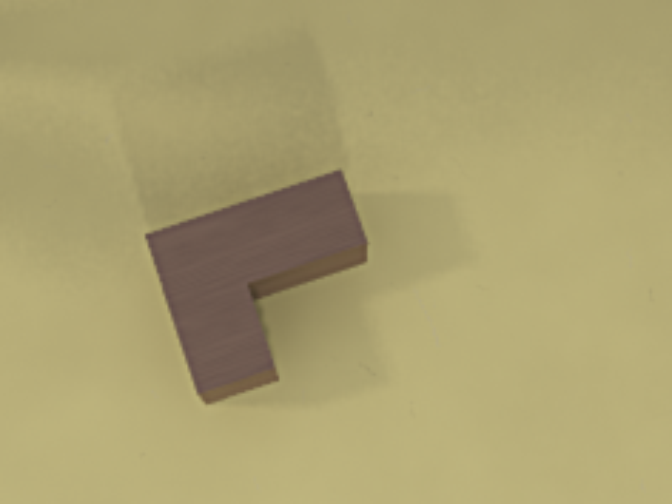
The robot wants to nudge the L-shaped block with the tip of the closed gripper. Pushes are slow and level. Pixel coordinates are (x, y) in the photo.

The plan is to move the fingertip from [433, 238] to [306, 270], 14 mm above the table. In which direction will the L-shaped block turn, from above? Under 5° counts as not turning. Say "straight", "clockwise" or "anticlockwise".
straight
